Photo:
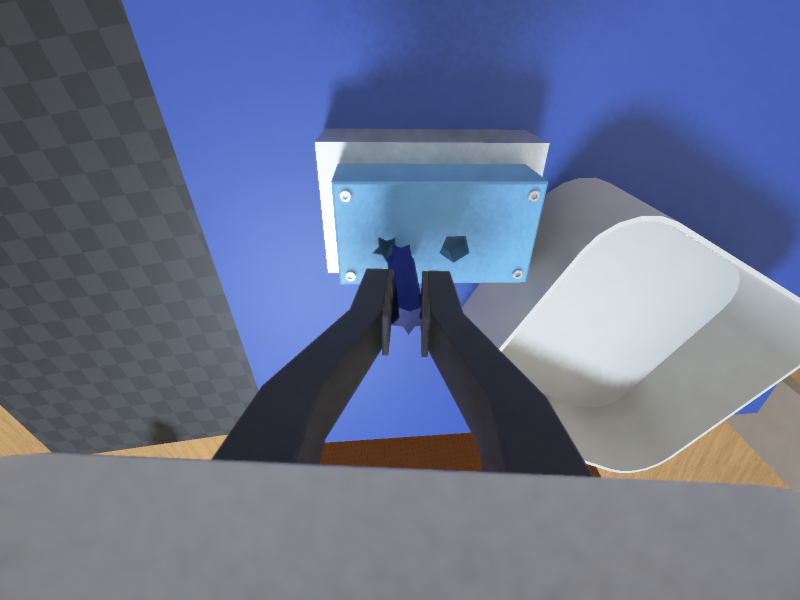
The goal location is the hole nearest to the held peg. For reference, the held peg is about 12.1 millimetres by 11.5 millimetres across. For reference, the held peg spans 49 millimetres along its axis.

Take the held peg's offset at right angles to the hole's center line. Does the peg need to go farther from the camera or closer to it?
Closer to the camera, by 3 mm.
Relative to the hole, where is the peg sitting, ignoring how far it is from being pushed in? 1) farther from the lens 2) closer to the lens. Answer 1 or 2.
1
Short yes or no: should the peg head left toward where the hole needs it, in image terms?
Yes
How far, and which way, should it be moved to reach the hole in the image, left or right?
6 mm left
